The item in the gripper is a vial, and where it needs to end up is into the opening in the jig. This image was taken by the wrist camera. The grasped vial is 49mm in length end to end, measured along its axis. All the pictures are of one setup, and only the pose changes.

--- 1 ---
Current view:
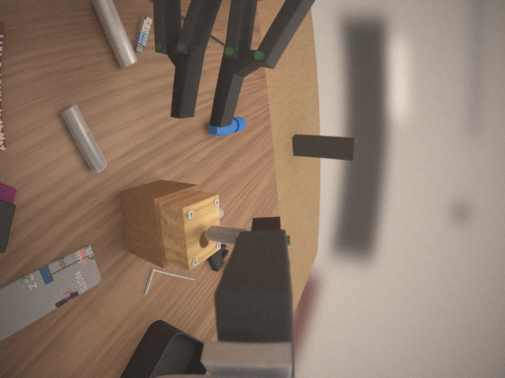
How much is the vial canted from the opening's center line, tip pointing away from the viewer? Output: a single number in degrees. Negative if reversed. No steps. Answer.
5
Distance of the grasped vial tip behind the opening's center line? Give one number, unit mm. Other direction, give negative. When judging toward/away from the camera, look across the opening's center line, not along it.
-5.6
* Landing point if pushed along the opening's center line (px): [202, 230]

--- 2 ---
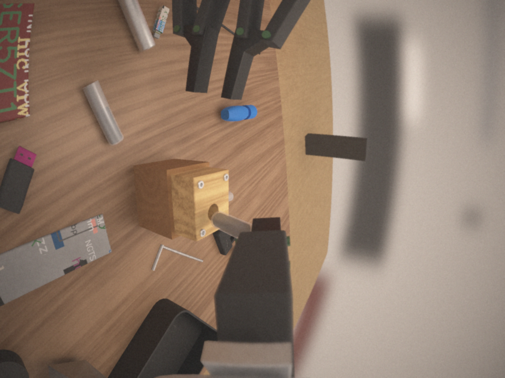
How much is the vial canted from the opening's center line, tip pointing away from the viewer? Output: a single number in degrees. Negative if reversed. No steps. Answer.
9
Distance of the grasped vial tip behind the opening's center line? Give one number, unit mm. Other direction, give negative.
-5.8
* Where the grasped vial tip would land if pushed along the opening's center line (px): [207, 216]

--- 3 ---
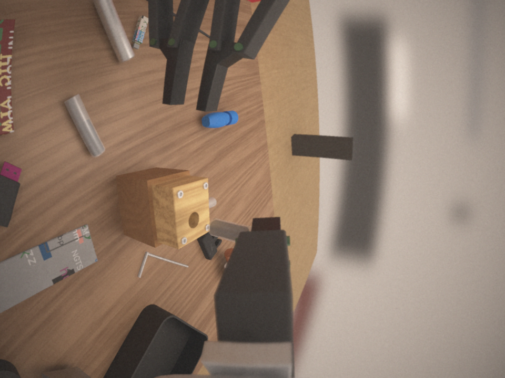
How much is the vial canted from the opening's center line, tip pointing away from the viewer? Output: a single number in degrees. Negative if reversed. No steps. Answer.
8
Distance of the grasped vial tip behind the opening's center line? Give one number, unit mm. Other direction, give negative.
-5.1
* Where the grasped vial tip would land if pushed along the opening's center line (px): [189, 221]

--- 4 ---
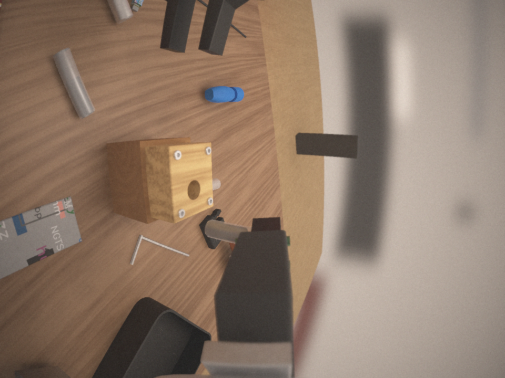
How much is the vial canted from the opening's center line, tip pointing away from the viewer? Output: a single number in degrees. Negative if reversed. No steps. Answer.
1
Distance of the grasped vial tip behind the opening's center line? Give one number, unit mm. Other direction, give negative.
17.7
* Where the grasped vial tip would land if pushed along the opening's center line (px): [203, 226]

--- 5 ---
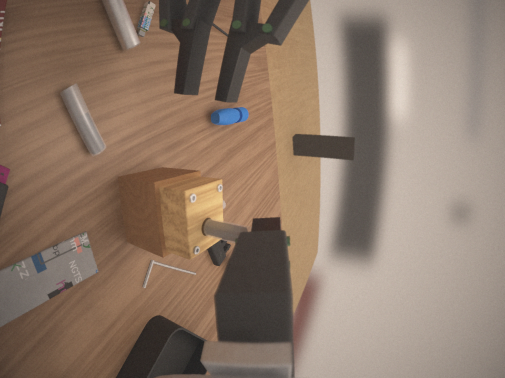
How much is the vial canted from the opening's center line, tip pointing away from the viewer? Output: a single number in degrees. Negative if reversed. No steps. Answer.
0
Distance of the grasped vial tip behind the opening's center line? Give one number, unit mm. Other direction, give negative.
0.0
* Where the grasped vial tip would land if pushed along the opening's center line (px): [207, 226]

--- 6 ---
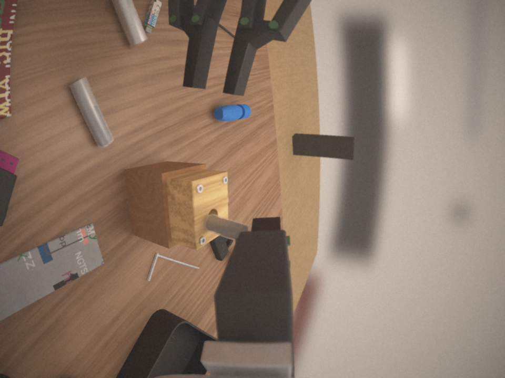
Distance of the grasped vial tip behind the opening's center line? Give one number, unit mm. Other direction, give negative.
-4.3
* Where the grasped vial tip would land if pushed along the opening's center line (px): [208, 222]

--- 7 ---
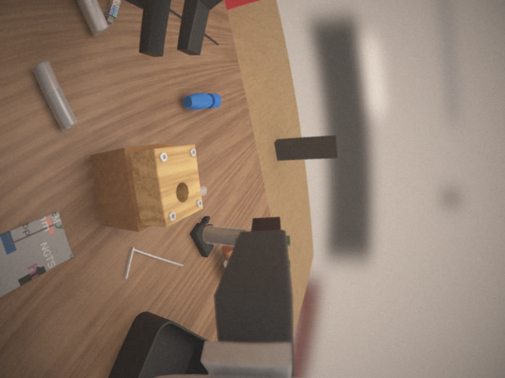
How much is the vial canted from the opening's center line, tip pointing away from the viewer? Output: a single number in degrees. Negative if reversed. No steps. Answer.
-1
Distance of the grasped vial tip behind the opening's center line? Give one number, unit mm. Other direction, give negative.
17.6
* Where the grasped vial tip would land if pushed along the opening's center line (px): [196, 233]

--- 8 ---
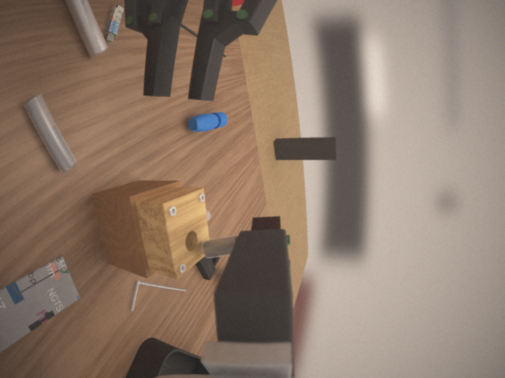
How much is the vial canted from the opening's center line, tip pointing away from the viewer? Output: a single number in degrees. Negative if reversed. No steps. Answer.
-6
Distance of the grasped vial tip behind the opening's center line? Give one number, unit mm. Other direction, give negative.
10.6
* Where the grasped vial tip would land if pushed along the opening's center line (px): [199, 248]
